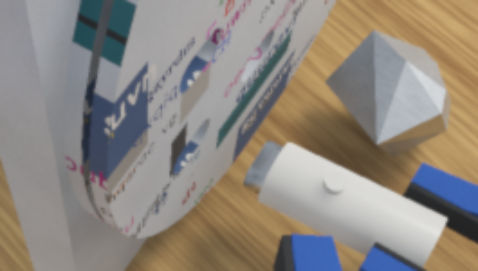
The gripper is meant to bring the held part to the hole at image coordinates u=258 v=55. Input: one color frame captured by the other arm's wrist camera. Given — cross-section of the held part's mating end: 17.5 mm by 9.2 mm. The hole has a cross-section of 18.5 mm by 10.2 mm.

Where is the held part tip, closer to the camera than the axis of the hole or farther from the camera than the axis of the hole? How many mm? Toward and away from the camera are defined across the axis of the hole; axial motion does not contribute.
Hard to tell from this view: probably between 14.0 mm farther and 24.0 mm farther. I'd look again from closer, or from another side.
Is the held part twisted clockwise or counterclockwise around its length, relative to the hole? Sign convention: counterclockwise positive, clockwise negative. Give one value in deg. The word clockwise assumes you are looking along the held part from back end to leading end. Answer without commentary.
0.0
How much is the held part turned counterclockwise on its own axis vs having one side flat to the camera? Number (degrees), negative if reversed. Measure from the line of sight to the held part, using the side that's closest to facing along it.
-30.9
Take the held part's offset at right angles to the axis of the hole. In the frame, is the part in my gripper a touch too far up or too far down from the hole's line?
down
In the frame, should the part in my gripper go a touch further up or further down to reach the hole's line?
up
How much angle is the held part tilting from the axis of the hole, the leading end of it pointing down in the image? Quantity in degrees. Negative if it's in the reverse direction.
2.2
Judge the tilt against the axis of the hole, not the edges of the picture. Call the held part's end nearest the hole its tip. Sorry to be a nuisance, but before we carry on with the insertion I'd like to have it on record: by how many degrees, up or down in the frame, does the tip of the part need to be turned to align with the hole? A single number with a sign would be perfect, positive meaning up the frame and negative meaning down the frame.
+2.2°
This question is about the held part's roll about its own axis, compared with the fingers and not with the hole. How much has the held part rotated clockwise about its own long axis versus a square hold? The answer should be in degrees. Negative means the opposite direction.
0.0
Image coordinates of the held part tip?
x=256, y=163
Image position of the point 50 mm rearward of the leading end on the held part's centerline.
x=406, y=237
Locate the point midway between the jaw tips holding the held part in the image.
x=387, y=220
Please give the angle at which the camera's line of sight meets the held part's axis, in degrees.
79.8°
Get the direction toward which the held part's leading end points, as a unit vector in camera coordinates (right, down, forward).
[-0.86, -0.46, 0.25]
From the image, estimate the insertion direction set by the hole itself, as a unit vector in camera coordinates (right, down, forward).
[-0.84, -0.49, 0.23]
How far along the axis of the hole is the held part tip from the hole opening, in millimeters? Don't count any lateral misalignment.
11.4 mm
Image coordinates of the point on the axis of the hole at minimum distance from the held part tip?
x=293, y=73
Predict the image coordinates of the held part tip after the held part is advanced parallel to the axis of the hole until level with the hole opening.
x=224, y=145
